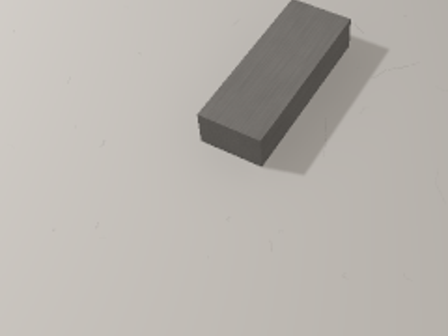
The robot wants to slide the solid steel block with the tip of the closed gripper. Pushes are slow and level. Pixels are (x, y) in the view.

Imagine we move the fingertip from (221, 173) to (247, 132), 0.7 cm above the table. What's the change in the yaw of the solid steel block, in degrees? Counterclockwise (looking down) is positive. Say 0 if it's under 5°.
0

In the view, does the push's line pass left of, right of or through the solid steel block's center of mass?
Through it

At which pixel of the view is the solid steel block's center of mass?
(278, 78)

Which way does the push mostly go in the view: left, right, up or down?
up
